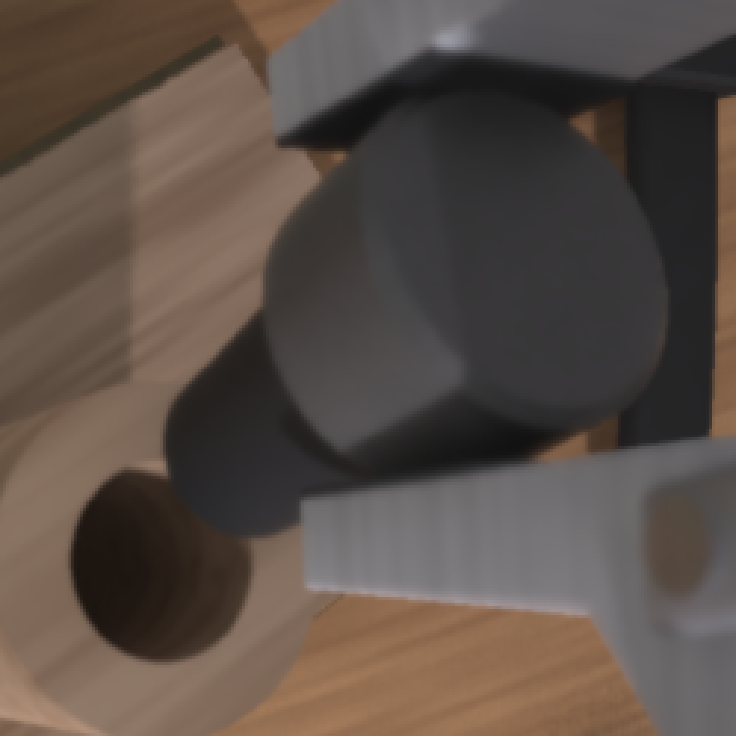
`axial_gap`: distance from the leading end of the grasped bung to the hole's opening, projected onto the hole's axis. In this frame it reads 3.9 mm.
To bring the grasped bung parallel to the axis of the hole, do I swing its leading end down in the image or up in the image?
up

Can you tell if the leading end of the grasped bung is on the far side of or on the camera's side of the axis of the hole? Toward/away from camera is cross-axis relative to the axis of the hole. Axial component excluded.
far side

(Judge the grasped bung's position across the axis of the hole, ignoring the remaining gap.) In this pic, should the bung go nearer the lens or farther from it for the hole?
Nearer

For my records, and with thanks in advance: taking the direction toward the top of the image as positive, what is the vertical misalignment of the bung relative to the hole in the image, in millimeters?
+7.9 mm

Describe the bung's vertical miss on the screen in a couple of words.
Too far up

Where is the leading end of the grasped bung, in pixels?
[243, 453]

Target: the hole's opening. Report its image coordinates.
[163, 561]

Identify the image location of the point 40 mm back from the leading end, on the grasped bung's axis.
[507, 259]

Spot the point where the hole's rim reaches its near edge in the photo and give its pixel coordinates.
[71, 577]

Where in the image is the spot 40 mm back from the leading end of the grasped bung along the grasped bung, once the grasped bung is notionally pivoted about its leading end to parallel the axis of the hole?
[538, 388]

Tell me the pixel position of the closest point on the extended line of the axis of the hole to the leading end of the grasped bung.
[183, 560]

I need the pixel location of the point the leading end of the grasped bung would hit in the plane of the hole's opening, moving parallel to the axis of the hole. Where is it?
[222, 457]
